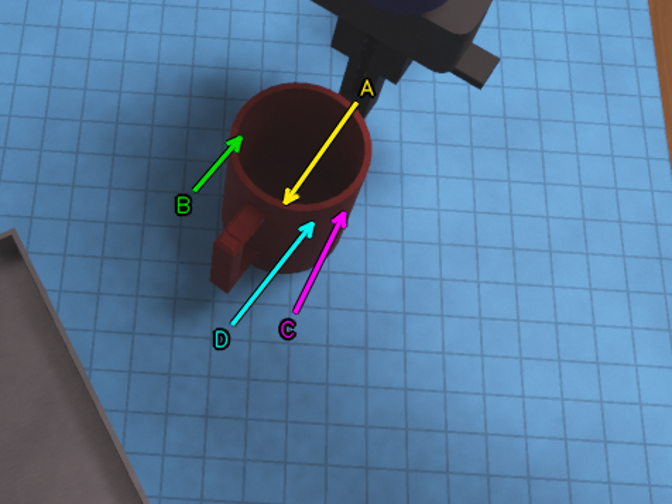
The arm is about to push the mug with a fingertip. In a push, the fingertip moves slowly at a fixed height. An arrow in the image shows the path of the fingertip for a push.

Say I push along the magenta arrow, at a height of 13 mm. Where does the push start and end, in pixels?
From (295, 311) to (343, 213)

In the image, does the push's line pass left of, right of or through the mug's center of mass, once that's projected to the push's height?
Right of it

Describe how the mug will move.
It slides, and turns counterclockwise by about 50° (seen from above).
